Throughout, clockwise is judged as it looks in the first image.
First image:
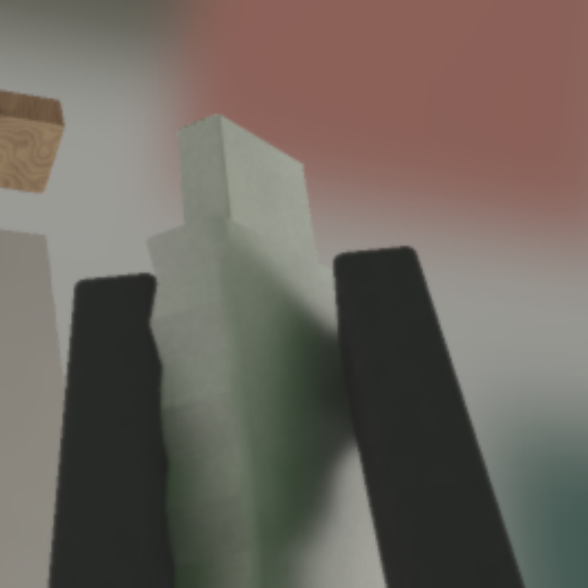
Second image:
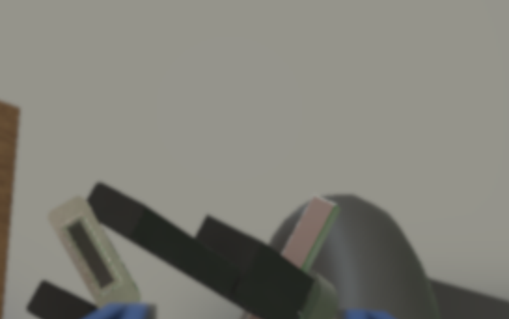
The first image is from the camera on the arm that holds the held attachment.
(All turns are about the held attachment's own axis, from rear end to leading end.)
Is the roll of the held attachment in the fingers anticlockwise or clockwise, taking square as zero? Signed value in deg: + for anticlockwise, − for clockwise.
31
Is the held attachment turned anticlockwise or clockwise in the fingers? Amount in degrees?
31° anticlockwise
